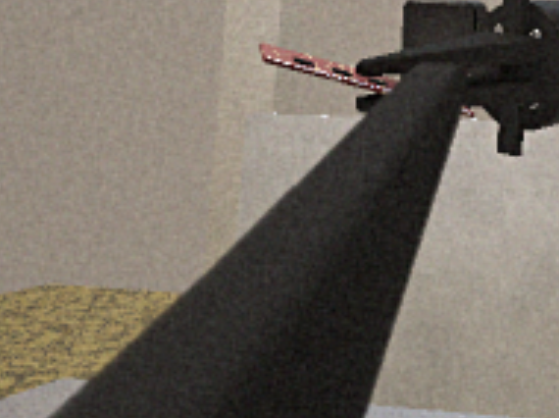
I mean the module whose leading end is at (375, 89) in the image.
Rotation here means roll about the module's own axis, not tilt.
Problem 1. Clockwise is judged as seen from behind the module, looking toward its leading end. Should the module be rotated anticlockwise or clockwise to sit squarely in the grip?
Clockwise
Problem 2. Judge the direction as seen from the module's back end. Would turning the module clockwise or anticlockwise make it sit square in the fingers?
Clockwise
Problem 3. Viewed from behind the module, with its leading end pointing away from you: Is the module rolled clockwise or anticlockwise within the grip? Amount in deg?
Anticlockwise, 17°
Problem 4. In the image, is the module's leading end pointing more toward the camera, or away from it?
Toward
